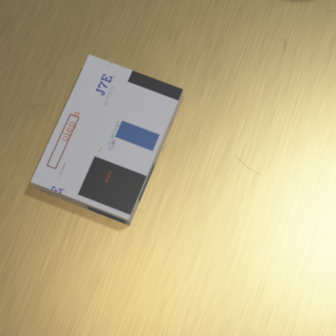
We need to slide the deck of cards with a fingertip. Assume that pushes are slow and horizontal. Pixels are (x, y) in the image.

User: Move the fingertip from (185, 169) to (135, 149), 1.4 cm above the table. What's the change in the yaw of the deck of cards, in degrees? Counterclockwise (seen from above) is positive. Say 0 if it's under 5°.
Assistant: 0

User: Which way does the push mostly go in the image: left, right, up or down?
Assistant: left
